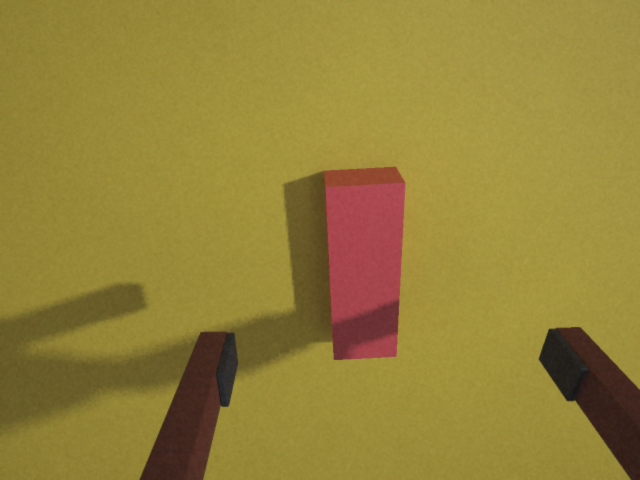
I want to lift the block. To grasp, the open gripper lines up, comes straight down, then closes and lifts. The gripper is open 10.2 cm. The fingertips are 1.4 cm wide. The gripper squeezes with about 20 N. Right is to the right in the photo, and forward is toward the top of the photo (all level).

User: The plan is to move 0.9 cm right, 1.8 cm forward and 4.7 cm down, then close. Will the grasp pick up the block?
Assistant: Yes

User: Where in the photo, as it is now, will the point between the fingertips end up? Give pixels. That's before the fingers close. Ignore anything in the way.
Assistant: (395, 233)

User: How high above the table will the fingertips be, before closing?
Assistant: 1.0 cm
